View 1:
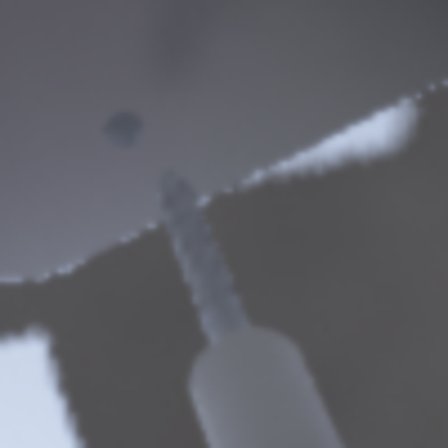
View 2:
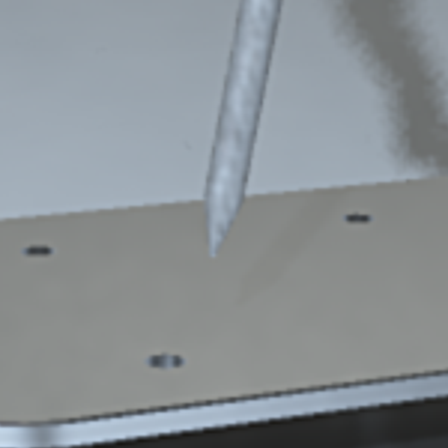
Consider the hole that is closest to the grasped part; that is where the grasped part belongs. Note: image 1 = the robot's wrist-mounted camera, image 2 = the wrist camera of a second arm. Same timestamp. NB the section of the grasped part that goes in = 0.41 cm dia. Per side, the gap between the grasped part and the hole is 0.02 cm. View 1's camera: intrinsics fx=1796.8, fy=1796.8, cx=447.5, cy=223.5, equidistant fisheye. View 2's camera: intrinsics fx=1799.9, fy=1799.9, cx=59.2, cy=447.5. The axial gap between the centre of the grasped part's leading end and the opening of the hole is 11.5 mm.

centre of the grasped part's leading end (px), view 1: (166, 171)
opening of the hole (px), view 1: (125, 129)
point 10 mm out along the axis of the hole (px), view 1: (123, 169)
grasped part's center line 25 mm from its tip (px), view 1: (210, 283)
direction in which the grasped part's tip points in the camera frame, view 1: [-0.30, -0.46, 0.84]
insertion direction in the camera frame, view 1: [-0.14, -0.48, 0.87]
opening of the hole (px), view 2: (165, 361)
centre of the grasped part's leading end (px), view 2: (212, 255)
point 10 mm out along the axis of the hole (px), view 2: (166, 269)
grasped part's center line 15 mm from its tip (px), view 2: (239, 112)
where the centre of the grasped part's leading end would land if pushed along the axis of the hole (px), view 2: (210, 362)
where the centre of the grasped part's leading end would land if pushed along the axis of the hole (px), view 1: (166, 125)
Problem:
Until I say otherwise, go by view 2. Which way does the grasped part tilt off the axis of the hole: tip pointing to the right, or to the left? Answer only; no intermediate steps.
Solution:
left
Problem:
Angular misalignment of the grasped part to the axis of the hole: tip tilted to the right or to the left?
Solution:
left
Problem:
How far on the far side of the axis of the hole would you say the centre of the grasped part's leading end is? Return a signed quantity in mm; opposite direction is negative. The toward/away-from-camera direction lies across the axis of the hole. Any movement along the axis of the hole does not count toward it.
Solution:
-0.1
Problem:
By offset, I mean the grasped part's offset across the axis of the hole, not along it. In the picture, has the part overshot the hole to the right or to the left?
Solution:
It has overshot to the right.
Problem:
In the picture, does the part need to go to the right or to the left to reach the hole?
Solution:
It needs to go to the left.
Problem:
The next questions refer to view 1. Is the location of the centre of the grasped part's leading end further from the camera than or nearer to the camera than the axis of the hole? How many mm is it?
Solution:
0.6 mm nearer
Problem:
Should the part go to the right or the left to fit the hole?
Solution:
It should go to the left.
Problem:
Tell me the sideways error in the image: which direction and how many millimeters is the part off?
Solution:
Right, 4.7 mm
